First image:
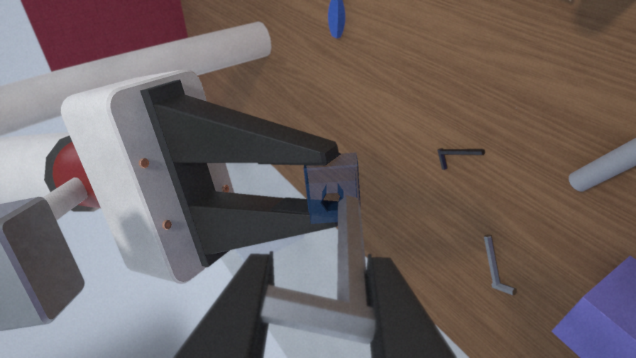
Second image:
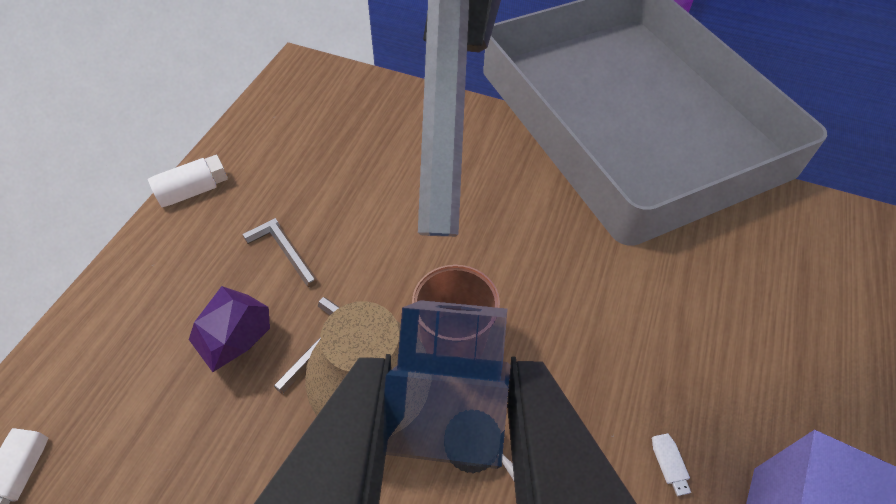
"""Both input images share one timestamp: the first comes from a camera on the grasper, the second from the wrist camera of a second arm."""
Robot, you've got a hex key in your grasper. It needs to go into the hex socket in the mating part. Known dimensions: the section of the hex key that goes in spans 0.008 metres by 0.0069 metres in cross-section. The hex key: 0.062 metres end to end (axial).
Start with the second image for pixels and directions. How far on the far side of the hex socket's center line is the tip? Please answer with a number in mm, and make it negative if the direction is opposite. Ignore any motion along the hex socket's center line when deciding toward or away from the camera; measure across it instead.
6.8
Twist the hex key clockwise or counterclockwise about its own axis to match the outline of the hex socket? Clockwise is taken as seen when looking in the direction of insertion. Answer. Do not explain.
Counterclockwise
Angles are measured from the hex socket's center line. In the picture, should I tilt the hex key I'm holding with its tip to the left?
Yes
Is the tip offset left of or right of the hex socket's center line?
Left
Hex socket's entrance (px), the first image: (332, 202)
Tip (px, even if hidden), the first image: (349, 204)
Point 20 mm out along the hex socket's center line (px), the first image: (332, 230)
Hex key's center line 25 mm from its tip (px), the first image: (350, 242)
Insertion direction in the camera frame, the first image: [0.03, -0.43, 0.90]
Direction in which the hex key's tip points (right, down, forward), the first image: [0.05, -0.39, 0.92]
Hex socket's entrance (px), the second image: (458, 308)
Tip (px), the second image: (438, 235)
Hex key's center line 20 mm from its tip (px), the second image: (442, 133)
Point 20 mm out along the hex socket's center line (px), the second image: (468, 199)
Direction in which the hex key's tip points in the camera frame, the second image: [-0.05, 1.00, 0.00]
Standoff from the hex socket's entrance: 13.1 mm
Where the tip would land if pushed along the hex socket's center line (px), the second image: (432, 302)
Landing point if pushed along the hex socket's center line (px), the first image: (347, 187)
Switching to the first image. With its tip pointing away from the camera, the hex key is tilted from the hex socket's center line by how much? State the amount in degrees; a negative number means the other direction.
2
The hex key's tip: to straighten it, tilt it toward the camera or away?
Toward, by 2°.
